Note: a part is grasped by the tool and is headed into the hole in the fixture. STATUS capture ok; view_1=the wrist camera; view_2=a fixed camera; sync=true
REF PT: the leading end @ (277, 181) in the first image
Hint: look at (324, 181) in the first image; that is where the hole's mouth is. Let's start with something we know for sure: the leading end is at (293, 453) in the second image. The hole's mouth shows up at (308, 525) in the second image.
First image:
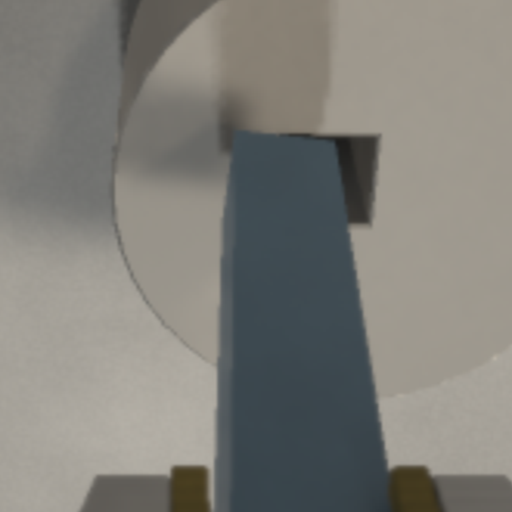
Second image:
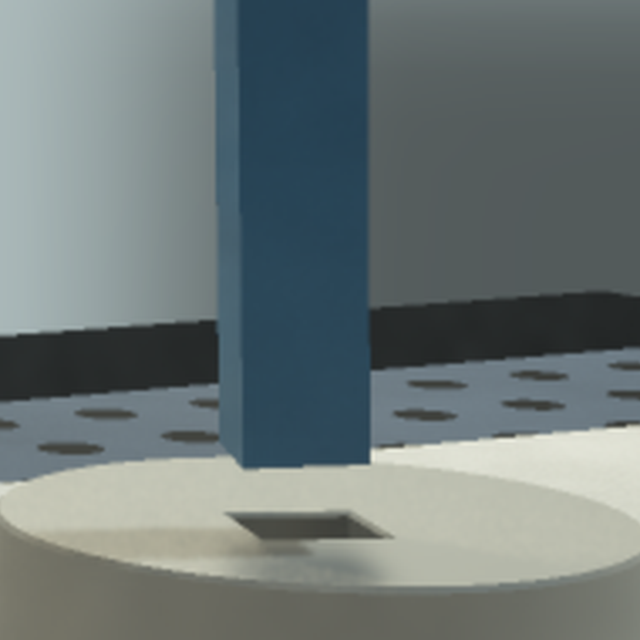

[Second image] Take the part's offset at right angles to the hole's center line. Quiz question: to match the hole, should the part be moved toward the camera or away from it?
Away from it

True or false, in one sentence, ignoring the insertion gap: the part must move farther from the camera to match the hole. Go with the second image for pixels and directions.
True, it must move farther from the camera.

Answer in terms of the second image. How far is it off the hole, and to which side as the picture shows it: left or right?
1.4 mm to the left

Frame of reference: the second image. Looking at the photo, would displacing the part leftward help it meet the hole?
No

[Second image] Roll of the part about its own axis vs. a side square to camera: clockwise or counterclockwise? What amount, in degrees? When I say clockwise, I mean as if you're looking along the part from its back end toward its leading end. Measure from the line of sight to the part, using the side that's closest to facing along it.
counterclockwise, 12°

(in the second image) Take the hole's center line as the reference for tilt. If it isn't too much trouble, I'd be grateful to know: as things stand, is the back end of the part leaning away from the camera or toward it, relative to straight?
Toward

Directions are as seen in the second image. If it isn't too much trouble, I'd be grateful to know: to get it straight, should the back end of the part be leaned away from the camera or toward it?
Away

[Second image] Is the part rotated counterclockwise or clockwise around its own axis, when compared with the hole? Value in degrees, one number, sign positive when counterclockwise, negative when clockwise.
-6

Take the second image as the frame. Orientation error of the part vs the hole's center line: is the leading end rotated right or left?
right

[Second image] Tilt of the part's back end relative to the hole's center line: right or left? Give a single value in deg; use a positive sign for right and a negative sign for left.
-2

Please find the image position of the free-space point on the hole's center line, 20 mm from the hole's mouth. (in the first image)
(340, 268)

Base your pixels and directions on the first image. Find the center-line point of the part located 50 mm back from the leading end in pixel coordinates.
(292, 444)

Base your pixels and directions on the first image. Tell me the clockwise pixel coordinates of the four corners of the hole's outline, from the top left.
(277, 135), (377, 136), (369, 225), (273, 224)

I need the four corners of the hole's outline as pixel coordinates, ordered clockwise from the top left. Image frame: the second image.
(228, 513), (348, 511), (391, 537), (265, 539)

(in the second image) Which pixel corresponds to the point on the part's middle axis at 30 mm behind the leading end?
(290, 101)

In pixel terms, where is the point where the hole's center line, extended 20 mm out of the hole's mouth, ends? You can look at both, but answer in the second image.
(315, 298)

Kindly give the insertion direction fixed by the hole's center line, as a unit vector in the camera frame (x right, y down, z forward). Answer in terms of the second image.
[0.00, 0.99, 0.12]

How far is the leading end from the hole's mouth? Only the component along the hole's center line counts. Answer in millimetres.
7.5 mm

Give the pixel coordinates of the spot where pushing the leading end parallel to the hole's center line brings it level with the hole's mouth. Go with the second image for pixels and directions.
(290, 540)

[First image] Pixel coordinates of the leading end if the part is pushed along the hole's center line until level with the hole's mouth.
(274, 152)

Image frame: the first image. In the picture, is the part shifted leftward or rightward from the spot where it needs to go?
It's shifted leftward.
